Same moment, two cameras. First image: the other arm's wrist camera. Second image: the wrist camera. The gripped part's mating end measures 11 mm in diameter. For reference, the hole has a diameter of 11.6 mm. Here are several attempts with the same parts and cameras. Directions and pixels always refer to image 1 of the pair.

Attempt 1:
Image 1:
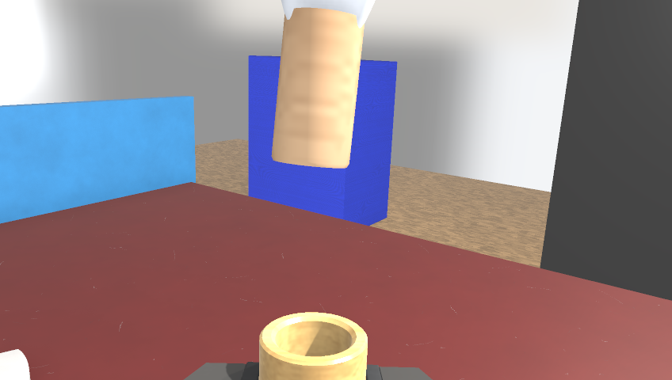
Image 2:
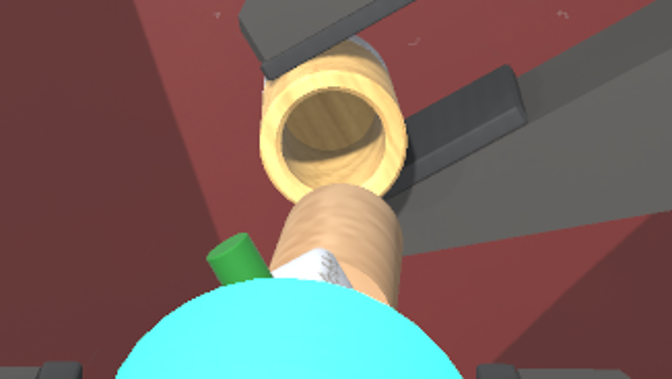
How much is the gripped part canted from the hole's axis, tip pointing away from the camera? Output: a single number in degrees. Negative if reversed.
-5
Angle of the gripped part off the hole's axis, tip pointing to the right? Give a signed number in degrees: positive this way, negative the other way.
-4
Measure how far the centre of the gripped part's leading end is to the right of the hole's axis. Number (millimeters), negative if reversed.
-1.4
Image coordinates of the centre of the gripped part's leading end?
[310, 163]
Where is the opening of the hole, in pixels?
[313, 334]
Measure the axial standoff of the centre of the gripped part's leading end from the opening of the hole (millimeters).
25.9

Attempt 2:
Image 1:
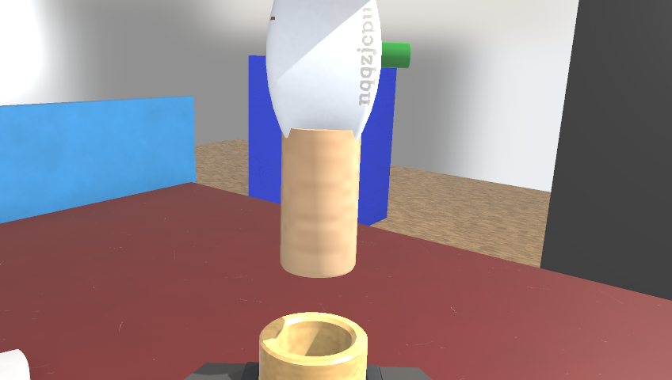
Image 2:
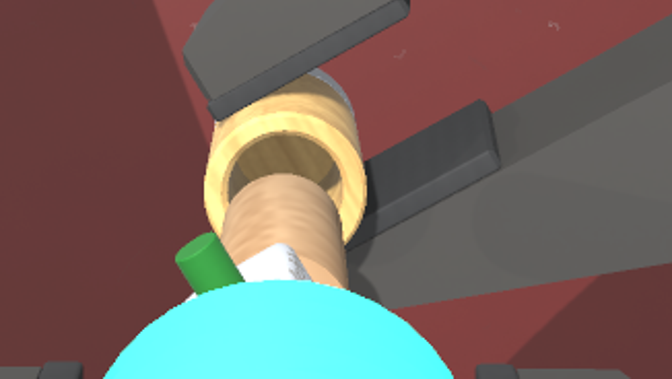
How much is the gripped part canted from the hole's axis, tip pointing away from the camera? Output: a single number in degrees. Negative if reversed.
0
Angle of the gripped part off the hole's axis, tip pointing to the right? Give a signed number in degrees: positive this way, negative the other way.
0
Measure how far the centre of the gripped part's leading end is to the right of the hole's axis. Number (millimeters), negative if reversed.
0.2
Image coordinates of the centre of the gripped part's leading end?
[317, 264]
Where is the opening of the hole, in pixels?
[313, 334]
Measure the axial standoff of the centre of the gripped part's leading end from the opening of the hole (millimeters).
11.0

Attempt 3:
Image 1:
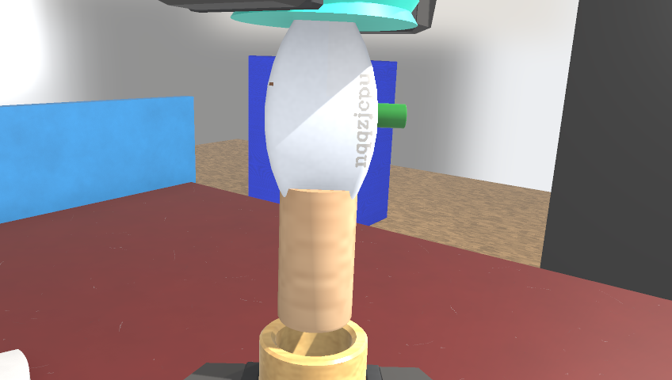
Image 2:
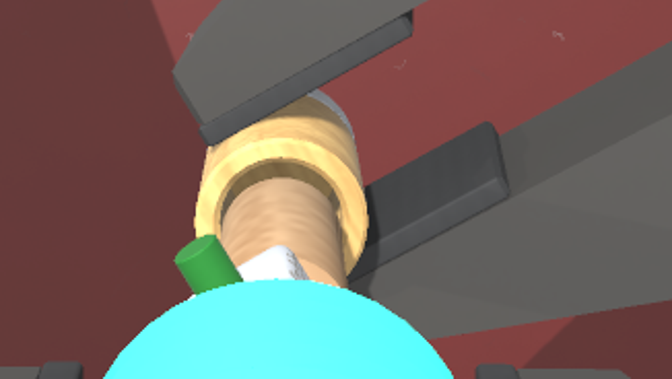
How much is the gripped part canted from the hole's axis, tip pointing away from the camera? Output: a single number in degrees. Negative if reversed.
0
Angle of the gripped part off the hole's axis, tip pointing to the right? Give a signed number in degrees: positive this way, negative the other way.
0
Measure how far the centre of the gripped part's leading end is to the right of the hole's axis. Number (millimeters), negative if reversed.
0.0
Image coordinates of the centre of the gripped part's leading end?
[314, 316]
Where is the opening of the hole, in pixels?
[313, 334]
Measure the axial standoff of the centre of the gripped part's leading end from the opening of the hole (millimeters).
3.0

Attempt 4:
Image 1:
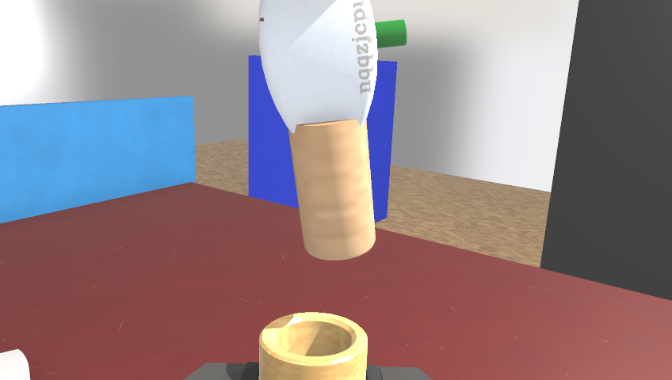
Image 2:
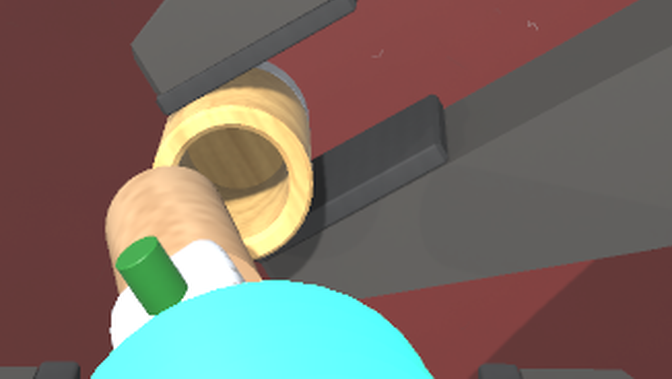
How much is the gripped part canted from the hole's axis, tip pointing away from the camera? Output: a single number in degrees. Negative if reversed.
10
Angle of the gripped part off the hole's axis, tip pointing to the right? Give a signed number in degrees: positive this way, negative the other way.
8
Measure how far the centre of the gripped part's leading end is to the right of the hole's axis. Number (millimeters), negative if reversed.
3.4
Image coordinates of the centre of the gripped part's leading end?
[339, 243]
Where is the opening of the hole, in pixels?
[313, 334]
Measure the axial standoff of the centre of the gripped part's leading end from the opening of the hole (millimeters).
13.1

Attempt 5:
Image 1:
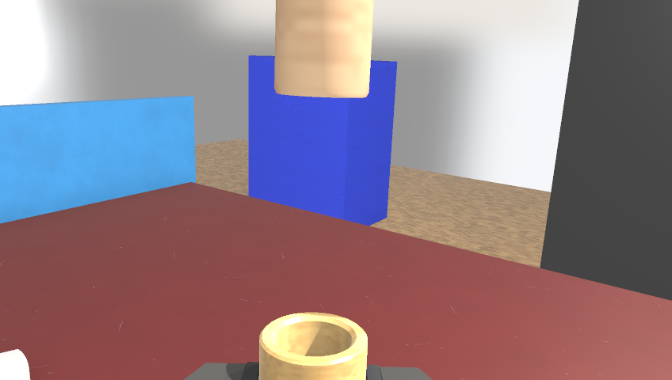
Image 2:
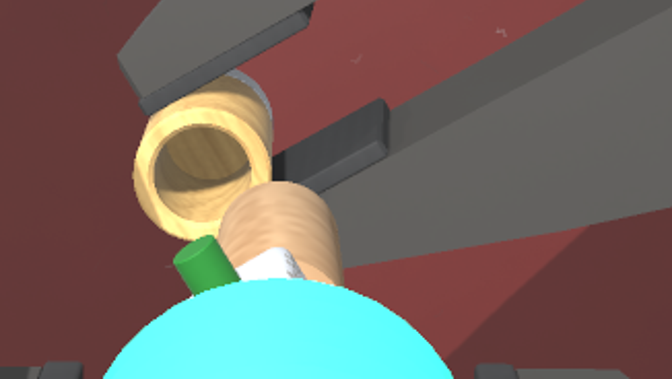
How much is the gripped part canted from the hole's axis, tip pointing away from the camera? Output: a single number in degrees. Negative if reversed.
0
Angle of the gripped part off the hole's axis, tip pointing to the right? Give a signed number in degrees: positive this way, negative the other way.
0
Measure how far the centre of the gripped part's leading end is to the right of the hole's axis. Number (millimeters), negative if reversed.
-0.1
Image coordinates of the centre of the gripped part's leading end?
[321, 94]
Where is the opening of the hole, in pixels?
[313, 334]
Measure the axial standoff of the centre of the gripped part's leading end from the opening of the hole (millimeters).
35.9

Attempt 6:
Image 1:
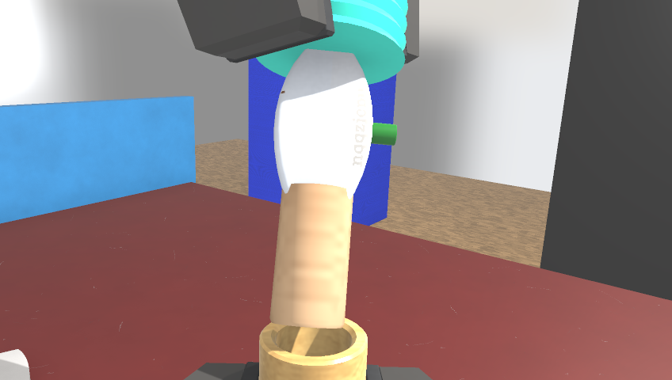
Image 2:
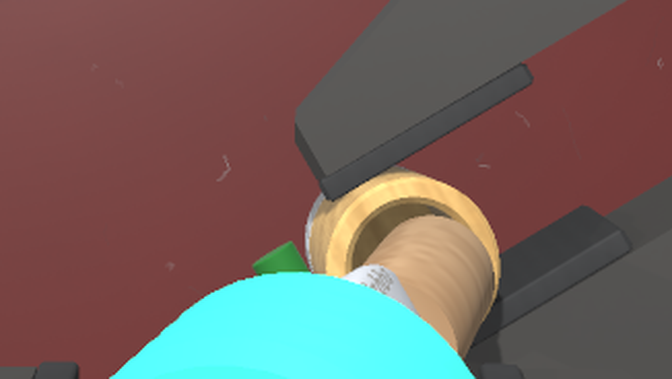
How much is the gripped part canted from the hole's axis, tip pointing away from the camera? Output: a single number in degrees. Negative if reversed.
-23
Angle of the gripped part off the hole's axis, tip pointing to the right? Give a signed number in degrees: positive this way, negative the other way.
-3
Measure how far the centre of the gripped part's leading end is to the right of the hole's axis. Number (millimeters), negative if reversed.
-1.1
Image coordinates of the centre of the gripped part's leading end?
[306, 324]
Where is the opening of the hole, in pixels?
[313, 334]
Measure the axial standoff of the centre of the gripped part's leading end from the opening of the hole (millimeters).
2.2
